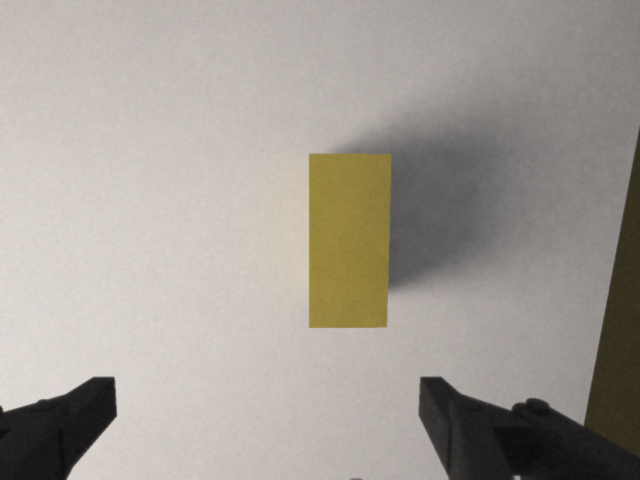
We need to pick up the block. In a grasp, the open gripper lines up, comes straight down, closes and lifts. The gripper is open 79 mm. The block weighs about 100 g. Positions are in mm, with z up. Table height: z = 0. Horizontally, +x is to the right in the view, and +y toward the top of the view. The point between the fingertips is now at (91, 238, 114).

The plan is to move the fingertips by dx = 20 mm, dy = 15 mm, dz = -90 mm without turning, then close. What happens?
It's held firmly, and lifts cleanly.
